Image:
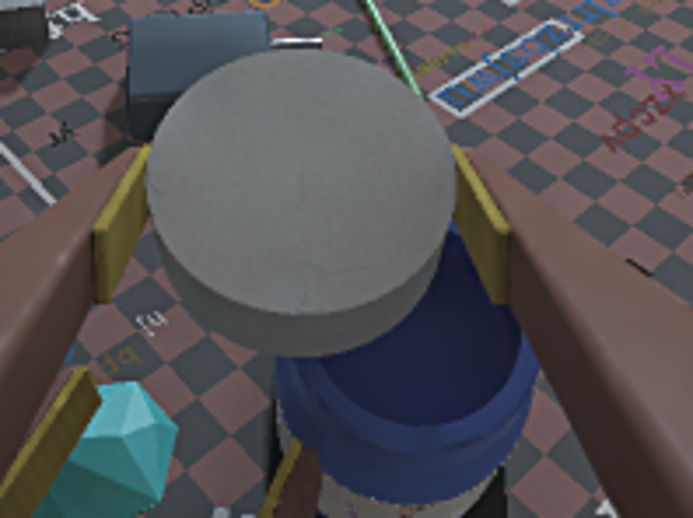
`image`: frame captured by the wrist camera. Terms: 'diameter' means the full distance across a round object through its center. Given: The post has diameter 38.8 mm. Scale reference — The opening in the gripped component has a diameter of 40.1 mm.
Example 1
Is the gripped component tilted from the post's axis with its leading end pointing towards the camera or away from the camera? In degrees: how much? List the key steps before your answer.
If it were straight, the gripped component would be seen about 28° from end-on
It's seen about 29° from end-on
Its back end leans 29 - 28 = 1° away from the camera, so its leading end points towards the camera
=> towards, 1 degree
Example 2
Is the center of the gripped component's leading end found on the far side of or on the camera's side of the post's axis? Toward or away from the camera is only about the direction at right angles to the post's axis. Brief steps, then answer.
Leading end at (300, 219), post at (415, 317)
Gap along the axis ≈ 2.3 mm
Pushed straight on, it lands at (300, 226)
Its miss has a component of 74.9 px away from the camera
Scale that way ≈ 5.96 px/mm
Offset = 74.9 / 5.96 = 12.6 mm
=> far side
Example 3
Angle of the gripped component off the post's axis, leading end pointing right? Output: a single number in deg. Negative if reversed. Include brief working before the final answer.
Leading end at (300, 219)
10 mm back along its center line: (301, 187)
If it were straight, that would be at (299, 188)
The difference has a component of 0.9 px right
At about 6.69 px/mm, that's 0.9 / 6.69 = 0.1 mm
Its back end leans asin(0.1 / 10) = 1° that way, so its leading end points left
=> -1
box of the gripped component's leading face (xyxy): [157, 105, 441, 357]
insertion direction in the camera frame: [0.00, 0.59, 0.81]
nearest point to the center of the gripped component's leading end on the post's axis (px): (416, 311)
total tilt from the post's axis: 2 degrees
